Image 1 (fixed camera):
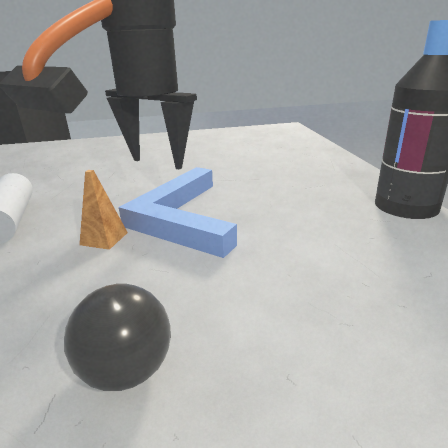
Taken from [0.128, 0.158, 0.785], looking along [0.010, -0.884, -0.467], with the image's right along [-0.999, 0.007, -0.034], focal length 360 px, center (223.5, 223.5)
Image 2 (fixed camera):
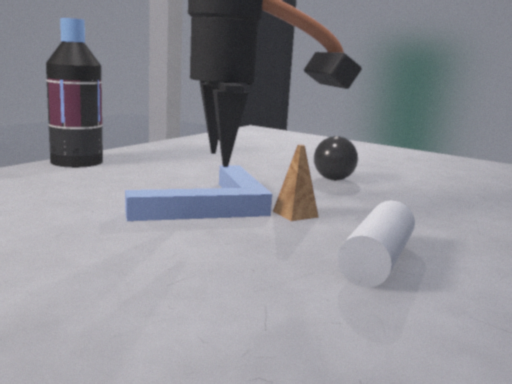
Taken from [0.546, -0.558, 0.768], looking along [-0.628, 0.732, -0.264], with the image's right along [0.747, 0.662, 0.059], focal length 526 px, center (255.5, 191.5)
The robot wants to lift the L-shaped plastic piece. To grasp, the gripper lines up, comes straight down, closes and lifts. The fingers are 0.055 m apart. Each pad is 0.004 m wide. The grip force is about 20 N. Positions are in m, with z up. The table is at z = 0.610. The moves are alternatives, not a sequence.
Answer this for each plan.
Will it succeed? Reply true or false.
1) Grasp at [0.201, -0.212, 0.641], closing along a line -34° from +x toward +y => false
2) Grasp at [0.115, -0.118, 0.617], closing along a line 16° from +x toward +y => false
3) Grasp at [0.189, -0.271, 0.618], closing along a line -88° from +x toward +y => false
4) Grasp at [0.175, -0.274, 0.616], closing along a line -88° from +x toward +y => false
